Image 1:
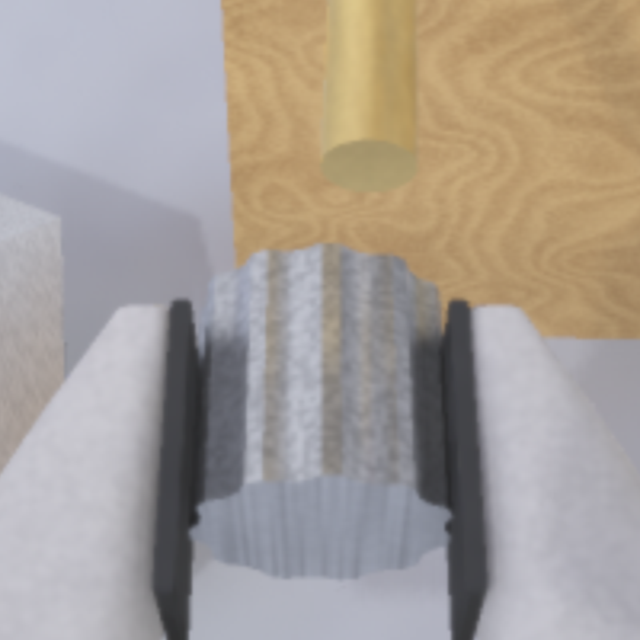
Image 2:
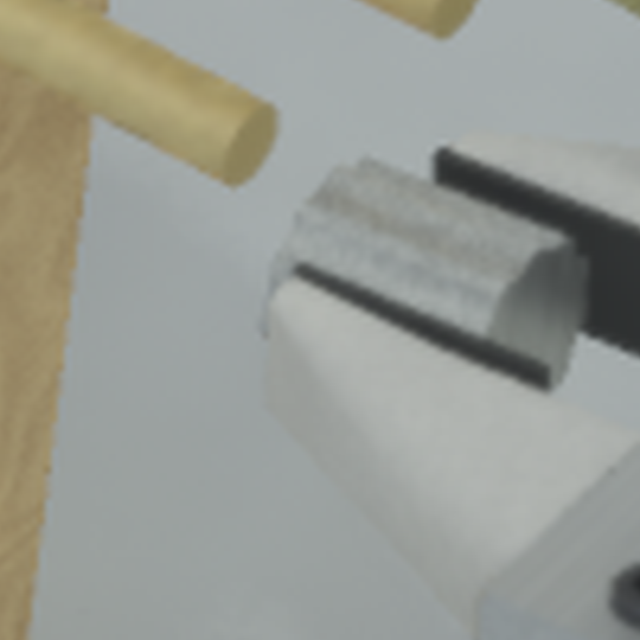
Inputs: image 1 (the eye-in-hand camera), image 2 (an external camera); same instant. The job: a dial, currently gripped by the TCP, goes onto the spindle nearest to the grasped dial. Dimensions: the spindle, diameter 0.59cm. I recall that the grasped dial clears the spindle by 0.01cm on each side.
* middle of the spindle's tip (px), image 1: (369, 166)
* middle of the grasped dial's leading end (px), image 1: (321, 311)
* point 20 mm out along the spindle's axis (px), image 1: (362, 477)
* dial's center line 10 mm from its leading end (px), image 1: (321, 461)
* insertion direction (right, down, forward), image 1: [0.04, -0.76, 0.65]
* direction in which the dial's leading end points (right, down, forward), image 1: [0.00, -0.70, 0.71]
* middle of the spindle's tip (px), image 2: (251, 145)
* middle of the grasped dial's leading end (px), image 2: (326, 264)
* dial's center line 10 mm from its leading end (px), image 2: (464, 322)
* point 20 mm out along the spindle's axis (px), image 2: (517, 286)
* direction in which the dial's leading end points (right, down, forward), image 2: [-0.73, -0.34, 0.60]
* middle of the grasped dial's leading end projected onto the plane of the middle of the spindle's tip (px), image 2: (220, 207)
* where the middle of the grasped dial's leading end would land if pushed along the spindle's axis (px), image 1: (326, 196)

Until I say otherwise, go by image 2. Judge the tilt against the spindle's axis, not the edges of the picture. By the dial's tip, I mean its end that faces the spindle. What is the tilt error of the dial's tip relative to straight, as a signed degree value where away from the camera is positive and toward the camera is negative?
+2°

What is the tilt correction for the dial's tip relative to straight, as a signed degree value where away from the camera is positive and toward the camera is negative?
-2°

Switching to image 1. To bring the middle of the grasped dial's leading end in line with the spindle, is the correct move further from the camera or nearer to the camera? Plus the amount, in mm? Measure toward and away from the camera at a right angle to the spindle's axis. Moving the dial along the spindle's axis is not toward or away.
nearer, 3.6 mm
